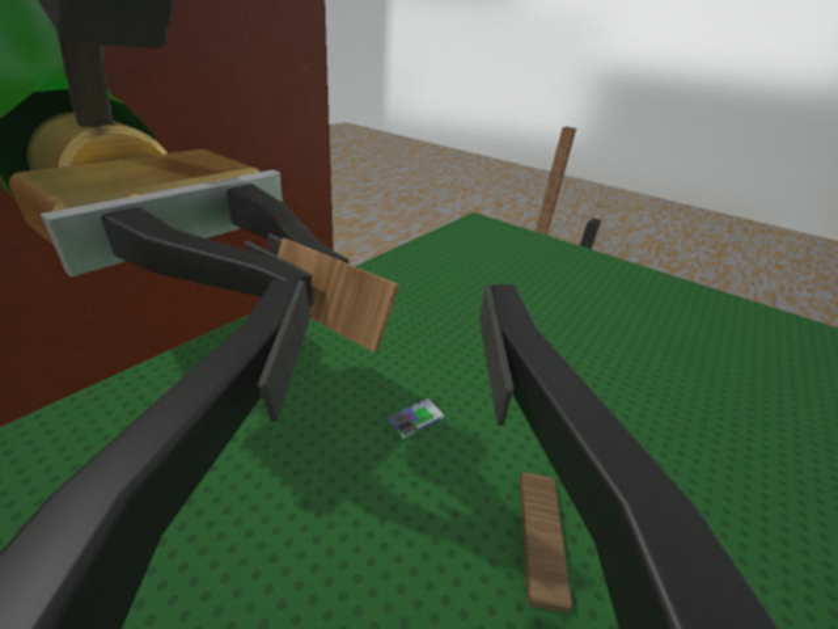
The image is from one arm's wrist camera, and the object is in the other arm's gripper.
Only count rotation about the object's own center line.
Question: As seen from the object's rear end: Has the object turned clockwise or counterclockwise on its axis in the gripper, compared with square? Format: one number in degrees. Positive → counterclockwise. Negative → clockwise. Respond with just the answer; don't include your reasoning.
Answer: 27

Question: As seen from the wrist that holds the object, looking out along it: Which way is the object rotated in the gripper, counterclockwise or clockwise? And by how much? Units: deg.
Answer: 27 deg counterclockwise
